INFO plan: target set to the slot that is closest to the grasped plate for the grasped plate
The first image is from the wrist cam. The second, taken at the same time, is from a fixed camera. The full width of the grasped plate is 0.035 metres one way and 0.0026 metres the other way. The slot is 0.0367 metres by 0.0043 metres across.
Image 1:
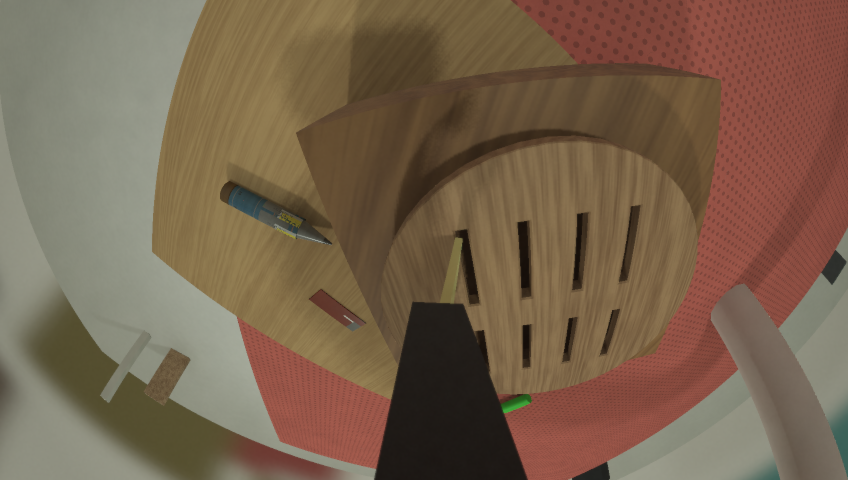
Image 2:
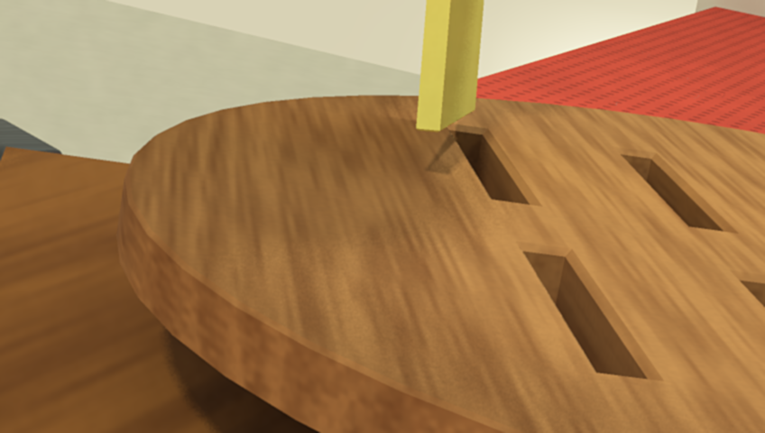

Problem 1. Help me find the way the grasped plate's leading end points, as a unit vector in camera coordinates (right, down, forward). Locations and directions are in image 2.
[-0.08, 0.99, 0.13]

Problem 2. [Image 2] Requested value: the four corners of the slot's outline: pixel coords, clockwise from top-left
[450, 124], [483, 129], [534, 203], [495, 198]

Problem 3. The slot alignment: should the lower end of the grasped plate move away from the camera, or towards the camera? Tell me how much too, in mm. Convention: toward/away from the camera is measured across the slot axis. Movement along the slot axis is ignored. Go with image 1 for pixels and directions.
towards, 0.3 mm

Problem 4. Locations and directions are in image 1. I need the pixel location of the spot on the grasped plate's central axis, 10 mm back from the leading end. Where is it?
[450, 295]

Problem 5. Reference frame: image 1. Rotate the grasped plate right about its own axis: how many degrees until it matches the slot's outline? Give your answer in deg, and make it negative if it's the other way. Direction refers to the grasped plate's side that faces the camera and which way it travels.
-15

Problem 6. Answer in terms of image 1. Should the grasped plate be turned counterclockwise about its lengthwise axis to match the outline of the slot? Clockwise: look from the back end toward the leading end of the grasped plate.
yes

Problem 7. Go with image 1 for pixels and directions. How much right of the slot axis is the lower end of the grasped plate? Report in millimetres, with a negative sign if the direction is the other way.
-5.6

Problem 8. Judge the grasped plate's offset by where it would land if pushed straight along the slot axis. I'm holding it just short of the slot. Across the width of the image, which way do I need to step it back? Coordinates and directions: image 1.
To the right.

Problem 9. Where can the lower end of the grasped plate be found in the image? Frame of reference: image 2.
[447, 120]

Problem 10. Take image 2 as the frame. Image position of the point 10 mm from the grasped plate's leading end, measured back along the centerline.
[454, 33]

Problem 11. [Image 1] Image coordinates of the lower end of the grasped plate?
[453, 279]

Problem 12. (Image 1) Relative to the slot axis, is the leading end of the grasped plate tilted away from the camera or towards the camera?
away

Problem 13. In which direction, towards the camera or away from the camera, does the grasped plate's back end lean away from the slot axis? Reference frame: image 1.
towards

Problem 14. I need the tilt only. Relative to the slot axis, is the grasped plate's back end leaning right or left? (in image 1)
left

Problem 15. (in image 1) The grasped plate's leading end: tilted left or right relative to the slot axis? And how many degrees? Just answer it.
right, 5°

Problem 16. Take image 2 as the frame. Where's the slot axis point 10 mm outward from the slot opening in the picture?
[504, 77]

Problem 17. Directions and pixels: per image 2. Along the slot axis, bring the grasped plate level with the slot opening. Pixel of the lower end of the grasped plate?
[441, 153]

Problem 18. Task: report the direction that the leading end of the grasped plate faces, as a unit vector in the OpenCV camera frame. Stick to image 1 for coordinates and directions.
[0.19, -0.45, 0.87]

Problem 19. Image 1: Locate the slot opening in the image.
[468, 271]

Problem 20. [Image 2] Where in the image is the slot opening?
[489, 161]

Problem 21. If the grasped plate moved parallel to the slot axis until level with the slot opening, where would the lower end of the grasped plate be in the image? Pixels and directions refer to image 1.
[454, 272]

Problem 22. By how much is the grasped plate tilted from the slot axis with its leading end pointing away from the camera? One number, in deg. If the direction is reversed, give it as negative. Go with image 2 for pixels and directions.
-6

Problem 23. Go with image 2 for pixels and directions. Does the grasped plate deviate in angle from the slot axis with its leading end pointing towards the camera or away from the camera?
towards
